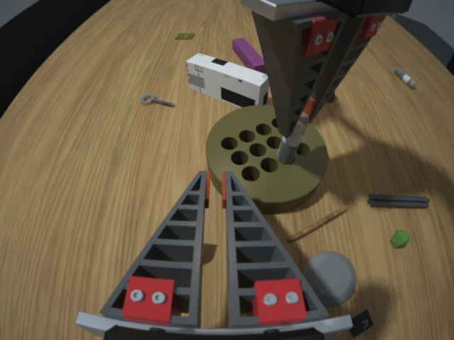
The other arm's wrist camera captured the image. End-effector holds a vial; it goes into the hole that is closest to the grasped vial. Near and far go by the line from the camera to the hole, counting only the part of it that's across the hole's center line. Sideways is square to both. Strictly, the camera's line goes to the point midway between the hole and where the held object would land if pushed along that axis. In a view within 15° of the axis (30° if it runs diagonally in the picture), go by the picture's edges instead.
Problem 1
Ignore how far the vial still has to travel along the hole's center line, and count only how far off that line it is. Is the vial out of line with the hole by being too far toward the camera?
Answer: Yes

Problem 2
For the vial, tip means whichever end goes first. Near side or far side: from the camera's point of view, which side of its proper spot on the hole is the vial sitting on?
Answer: Near side

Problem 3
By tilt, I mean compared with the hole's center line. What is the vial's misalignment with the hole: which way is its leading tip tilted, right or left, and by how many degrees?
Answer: Left, 3 degrees

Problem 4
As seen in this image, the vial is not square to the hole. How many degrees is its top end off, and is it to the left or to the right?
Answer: 3 degrees, to the right
